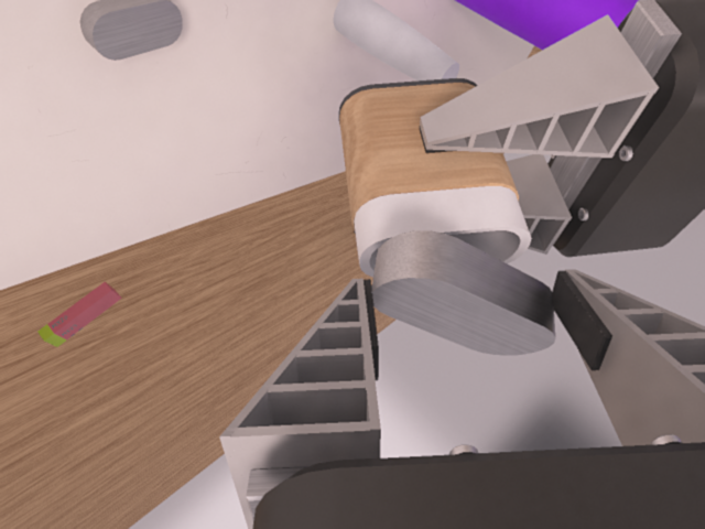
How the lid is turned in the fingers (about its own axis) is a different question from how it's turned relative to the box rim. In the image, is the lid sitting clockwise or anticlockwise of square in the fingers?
clockwise
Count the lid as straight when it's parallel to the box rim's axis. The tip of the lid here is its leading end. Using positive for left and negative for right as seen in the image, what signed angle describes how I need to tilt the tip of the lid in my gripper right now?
15°
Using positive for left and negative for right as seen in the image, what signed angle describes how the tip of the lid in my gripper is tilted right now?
-15°
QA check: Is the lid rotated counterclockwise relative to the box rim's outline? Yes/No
No
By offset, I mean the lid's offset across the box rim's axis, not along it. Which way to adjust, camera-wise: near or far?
Far.
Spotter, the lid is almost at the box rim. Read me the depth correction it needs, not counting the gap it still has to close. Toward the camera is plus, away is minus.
-3.5 mm
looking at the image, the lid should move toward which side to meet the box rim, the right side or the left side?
the left side
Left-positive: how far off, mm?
-4.9 mm
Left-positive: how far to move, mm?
4.9 mm
